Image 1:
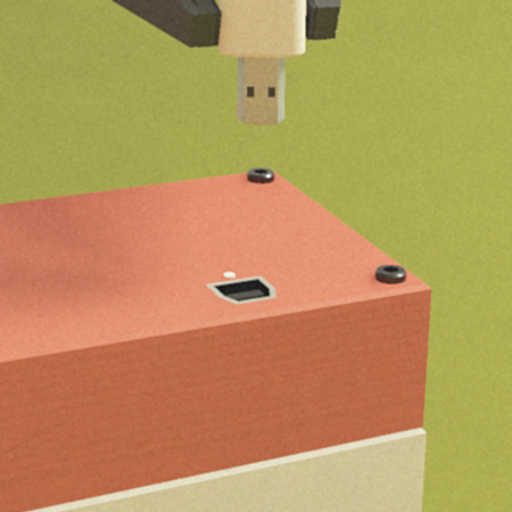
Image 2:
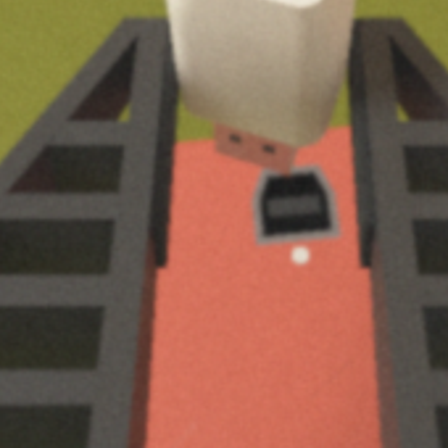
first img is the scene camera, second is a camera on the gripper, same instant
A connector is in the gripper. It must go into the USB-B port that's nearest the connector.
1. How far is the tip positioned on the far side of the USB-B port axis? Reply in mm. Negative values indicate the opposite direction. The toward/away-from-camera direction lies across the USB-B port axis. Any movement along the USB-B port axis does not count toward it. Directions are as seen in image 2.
-3.9

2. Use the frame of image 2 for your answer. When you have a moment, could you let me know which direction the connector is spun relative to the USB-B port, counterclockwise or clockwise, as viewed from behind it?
Clockwise

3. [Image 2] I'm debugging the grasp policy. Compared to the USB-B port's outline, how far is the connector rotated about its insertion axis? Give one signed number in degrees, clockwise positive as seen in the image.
24°

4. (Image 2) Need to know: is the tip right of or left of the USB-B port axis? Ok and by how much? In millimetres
3.6 mm left

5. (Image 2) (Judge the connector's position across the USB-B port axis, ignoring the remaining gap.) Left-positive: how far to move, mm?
-3.6 mm
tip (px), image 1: (260, 118)
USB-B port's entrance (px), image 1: (244, 290)
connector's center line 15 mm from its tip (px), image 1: (261, 32)
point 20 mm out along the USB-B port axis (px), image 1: (246, 183)
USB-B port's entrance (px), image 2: (294, 203)
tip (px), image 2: (263, 133)
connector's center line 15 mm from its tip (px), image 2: (263, 70)
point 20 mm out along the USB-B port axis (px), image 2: (297, 138)
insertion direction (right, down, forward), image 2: [0.00, 0.52, 0.85]
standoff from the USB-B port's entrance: 30.0 mm
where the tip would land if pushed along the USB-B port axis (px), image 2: (264, 232)
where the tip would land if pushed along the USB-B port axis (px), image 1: (258, 280)
